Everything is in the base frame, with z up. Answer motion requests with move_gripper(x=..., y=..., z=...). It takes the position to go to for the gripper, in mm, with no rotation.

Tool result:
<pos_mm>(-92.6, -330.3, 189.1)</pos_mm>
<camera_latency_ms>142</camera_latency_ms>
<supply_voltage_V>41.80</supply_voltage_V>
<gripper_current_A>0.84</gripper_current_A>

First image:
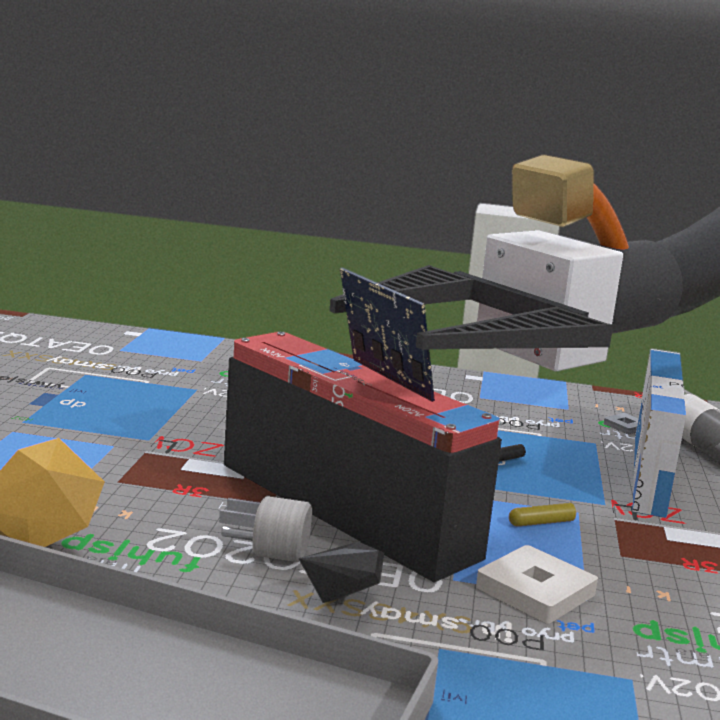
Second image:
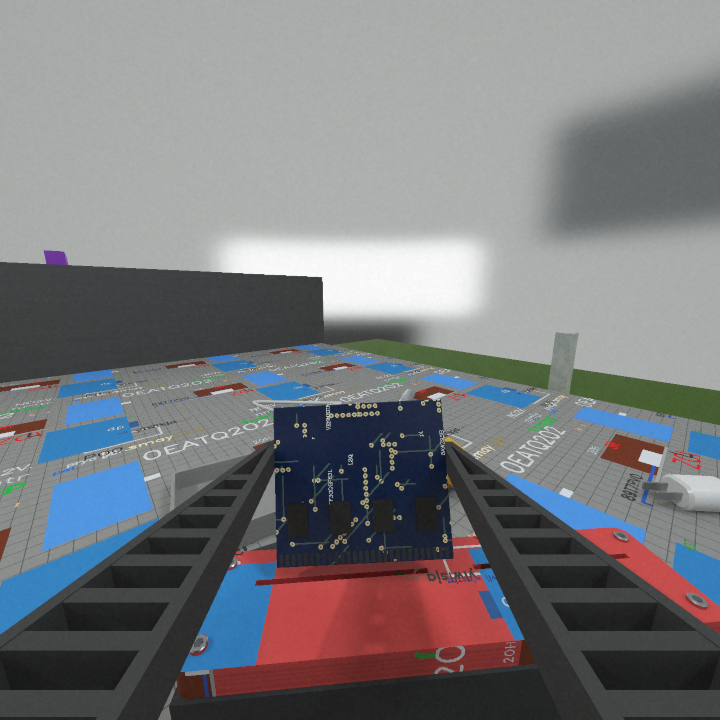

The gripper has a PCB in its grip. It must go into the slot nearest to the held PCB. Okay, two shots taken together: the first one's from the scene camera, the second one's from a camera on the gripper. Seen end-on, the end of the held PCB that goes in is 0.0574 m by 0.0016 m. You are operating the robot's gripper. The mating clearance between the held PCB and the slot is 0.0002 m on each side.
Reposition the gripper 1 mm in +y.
move_gripper(x=-92.6, y=-329.3, z=189.1)
